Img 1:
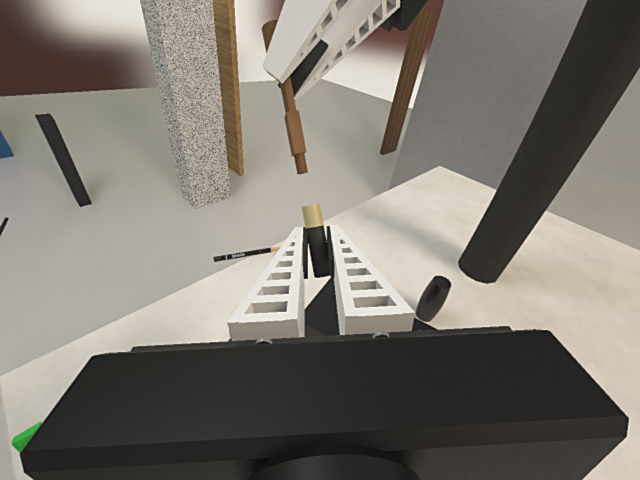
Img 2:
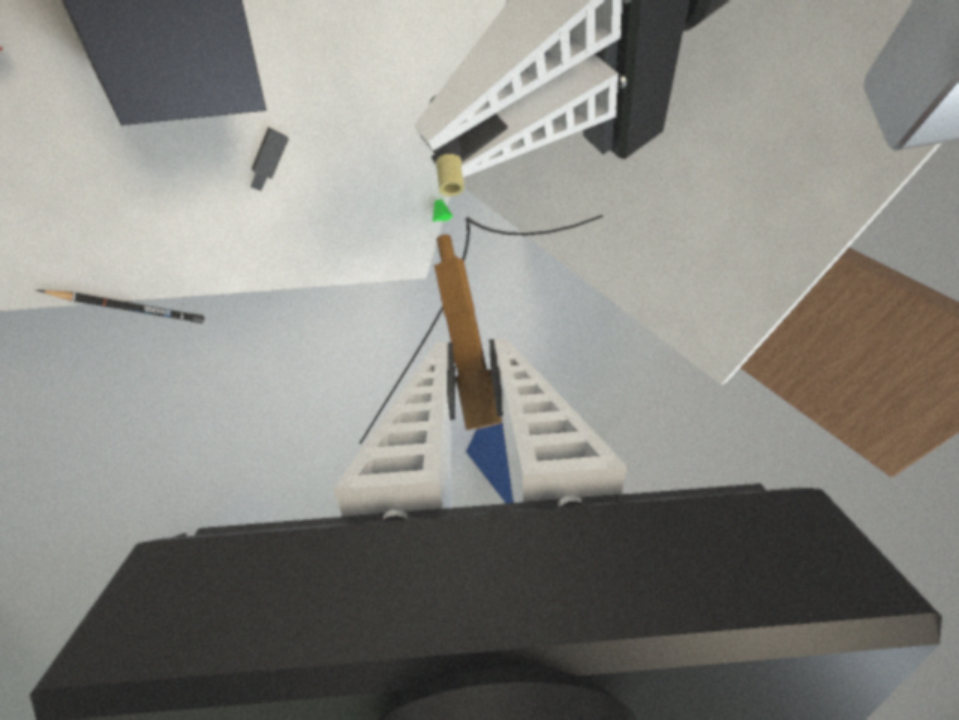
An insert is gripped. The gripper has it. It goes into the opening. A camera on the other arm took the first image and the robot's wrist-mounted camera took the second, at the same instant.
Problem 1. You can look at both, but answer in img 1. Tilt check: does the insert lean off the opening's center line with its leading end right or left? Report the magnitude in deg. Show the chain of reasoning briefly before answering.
Leading end at (302, 173)
50 mm back along its center line: (284, 76)
If it were straight, that would be at (286, 80)
The difference has a component of 1.4 px left
At about 1.91 px/mm, that's 1.4 / 1.91 = 0.7 mm
Its rear end leans asin(0.7 / 50) = 1° that way, so its leading end points right
=> right, 1°

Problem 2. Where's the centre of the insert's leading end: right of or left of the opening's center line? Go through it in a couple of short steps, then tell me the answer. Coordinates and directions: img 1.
Leading end at (302, 173), opening at (310, 205)
Gap along the axis ≈ 18.2 mm
Pushed straight in, it lands at (308, 206)
Its miss has a component of 2.5 px left
Scale that way ≈ 1.86 px/mm
Offset = 2.5 / 1.86 = 1.3 mm
=> left

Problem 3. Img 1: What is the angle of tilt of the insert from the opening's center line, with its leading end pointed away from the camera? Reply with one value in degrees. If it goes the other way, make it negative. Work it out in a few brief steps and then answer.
Leading end at (302, 173)
50 mm back along its center line: (284, 76)
If it were straight, that would be at (286, 80)
The difference has a component of 4.8 px toward the camera
At about 0.98 px/mm, that's 4.8 / 0.98 = 4.9 mm
Its rear end leans asin(4.9 / 50) = 6° that way, so its leading end points away from the camera
=> 6

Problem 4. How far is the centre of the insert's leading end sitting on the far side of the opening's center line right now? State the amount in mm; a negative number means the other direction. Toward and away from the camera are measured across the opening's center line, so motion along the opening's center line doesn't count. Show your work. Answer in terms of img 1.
Img 1: leading end at (302, 173), opening at (310, 205)
Img 2: leading end at (443, 237), opening at (451, 189)
Let g be the gap along the axis, d the offset away from img 1's camera, and s the offset to the right in img 1
s ≈ -1.3 mm
In img 1 it looks 17.8 mm out along the axis: 1.0 g - 0.06 d = 17.8
In img 2 it looks -5.1 mm across the axis (right is positive): -0.97 d - 0.25 s = -5.1
Solving: g = 18.1 mm, d = 5.6 mm
=> 5.6
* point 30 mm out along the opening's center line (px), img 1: (300, 148)
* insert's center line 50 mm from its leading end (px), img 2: (470, 363)
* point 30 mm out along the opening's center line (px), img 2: (459, 262)
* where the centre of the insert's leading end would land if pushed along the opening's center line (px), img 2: (438, 194)

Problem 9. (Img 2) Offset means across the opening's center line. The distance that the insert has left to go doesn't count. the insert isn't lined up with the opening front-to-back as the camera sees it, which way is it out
back, away from the camera
